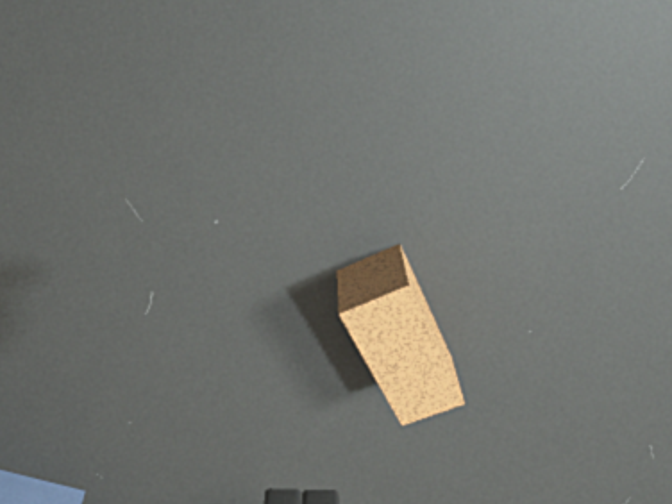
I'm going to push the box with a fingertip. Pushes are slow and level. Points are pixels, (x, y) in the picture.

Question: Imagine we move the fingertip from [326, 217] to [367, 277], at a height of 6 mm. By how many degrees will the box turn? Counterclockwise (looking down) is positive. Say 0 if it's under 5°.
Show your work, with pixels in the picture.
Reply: In the picture, it goes mostly down.
The center of mass is at [400, 337]. Projected to the push's height, it's at [398, 322].
The push's line passes through the center of mass.
Pushing down, through the center of mass, slides it with almost no turn.
Answer: 0
